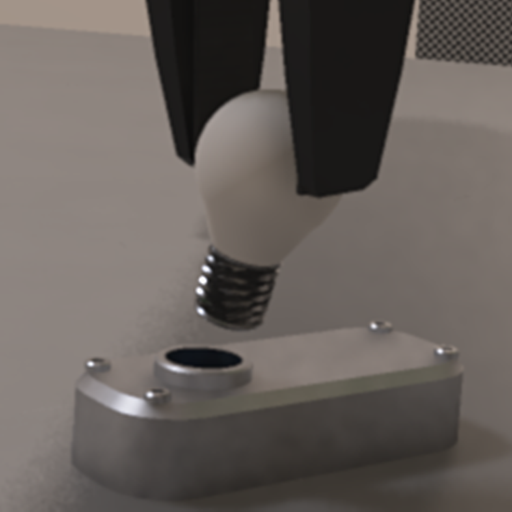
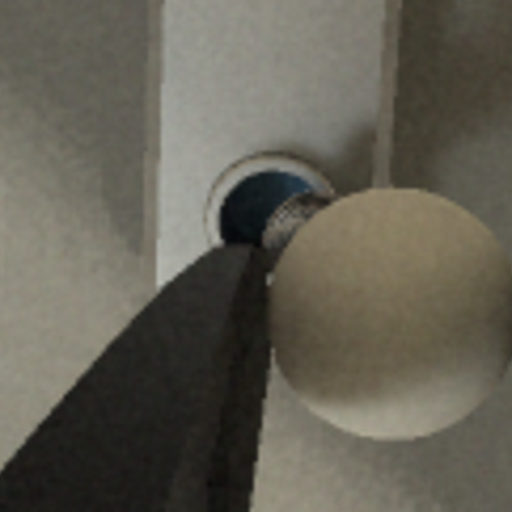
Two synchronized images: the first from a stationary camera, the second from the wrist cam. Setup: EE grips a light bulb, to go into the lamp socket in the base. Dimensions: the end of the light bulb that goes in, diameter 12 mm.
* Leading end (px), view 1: (228, 312)
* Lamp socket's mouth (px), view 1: (203, 357)
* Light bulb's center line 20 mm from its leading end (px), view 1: (260, 201)
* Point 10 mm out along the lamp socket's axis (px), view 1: (207, 297)
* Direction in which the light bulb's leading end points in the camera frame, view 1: [-0.25, 0.91, 0.33]
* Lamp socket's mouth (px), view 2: (273, 223)
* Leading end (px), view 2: (314, 239)
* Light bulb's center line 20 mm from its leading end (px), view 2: (372, 292)
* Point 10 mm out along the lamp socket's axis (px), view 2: (269, 247)
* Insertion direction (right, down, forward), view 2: [-0.12, -0.26, 0.96]
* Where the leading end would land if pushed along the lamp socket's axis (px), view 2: (315, 219)
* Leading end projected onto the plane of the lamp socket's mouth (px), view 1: (224, 365)
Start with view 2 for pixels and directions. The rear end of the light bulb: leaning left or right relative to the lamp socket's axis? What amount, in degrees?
17.3° right
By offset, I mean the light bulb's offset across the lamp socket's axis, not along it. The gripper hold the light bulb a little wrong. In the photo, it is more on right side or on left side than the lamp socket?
Right side
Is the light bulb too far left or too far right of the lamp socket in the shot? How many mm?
Right, 4.7 mm
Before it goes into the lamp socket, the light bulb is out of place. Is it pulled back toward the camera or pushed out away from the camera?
Pulled back
